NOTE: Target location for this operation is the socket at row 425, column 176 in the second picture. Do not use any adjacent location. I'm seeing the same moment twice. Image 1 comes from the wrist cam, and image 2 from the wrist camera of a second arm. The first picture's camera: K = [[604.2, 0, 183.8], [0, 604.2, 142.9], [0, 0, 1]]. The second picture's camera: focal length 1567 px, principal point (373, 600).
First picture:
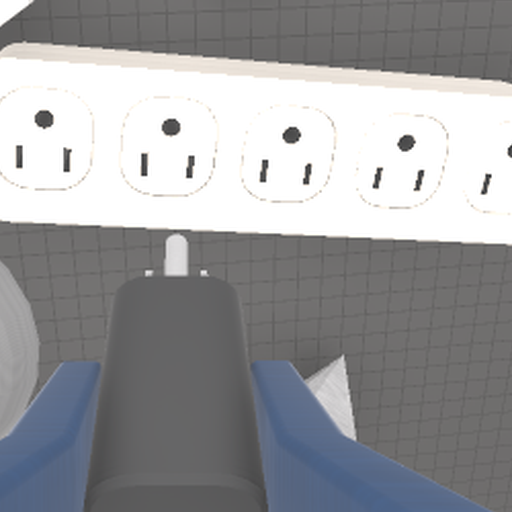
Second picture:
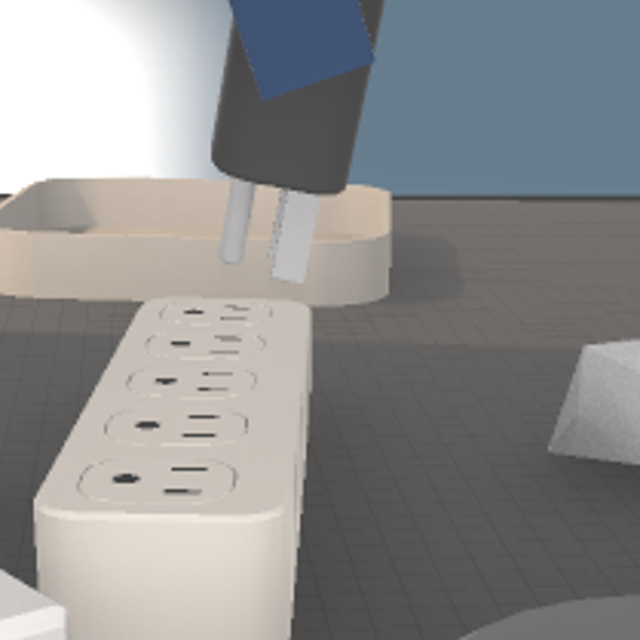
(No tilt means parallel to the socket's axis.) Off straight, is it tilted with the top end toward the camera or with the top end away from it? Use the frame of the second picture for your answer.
Top toward

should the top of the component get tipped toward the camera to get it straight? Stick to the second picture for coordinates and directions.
no

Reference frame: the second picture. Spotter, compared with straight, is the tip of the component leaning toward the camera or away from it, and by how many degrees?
Away from the camera, 5°

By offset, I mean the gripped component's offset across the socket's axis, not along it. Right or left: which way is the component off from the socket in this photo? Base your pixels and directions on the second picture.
It's off to the right.

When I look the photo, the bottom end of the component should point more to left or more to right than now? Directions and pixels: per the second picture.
right

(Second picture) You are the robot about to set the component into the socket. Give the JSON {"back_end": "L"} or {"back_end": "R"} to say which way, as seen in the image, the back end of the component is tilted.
{"back_end": "R"}
